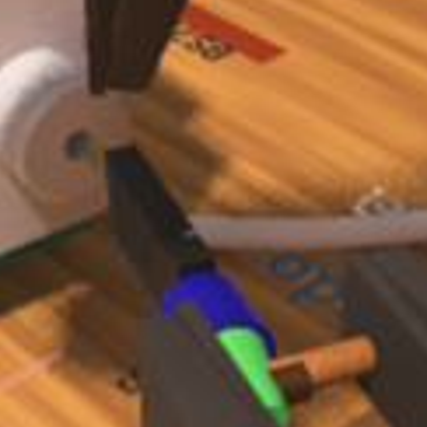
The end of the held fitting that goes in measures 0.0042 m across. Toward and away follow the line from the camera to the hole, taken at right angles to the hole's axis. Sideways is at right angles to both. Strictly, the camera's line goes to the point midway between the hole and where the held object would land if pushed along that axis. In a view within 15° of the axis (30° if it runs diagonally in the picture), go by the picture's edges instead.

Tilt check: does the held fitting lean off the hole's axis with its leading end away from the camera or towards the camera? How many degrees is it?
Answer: 15 degrees away

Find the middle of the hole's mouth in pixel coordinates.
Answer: (78, 145)

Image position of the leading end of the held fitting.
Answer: (98, 151)

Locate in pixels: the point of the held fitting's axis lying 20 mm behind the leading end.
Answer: (142, 220)

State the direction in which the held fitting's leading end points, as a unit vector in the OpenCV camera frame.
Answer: [-0.27, -0.40, 0.88]

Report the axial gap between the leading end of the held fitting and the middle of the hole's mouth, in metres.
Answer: 0.004

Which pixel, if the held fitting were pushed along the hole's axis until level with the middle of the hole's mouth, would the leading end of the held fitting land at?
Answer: (83, 139)

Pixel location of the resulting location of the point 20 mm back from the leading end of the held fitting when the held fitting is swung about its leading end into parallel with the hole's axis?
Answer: (184, 223)

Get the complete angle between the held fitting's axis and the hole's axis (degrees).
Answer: 18
